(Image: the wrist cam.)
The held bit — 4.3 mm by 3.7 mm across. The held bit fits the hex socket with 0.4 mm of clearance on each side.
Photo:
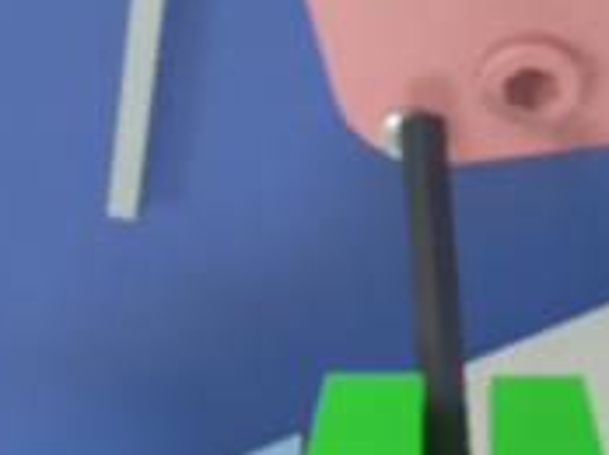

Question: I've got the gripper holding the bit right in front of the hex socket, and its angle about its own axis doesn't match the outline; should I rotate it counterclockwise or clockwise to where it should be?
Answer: Rotate it 9.8° counterclockwise.
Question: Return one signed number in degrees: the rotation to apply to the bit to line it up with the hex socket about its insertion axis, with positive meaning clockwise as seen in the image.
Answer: -9.8
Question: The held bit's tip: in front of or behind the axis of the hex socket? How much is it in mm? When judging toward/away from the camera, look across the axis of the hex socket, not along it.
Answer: 1.1 mm in front
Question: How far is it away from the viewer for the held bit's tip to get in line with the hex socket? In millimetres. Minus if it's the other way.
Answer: 1.1
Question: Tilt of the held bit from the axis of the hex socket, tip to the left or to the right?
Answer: Left
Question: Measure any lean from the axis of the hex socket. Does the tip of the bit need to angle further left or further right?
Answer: Further right
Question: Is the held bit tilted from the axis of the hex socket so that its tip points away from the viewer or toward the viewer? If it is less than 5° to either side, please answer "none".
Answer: Toward
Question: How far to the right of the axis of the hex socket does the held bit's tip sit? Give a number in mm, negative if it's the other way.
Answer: -8.9
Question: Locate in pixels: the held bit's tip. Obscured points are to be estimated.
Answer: (422, 120)
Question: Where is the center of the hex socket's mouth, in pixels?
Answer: (531, 89)
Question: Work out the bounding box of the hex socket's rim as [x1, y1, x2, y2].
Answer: [502, 66, 560, 111]
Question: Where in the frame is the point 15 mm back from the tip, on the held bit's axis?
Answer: (435, 297)
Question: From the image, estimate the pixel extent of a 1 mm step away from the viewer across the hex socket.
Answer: 9.0
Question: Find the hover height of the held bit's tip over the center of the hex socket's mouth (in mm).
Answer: 4.8
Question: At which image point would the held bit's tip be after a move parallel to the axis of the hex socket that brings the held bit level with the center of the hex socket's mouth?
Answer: (422, 80)
